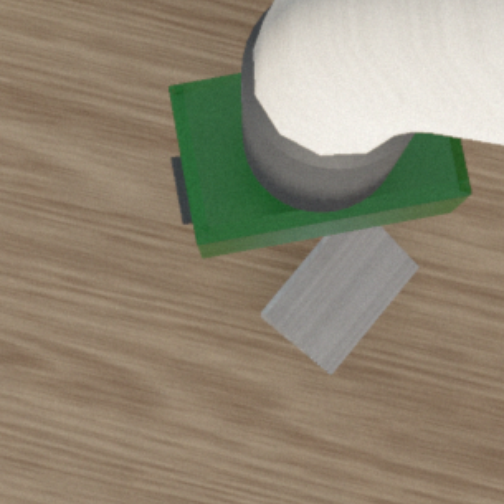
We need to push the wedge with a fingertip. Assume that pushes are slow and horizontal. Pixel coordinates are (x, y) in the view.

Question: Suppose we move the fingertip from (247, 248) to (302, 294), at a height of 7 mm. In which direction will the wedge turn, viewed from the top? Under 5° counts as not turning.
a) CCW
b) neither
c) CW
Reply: a
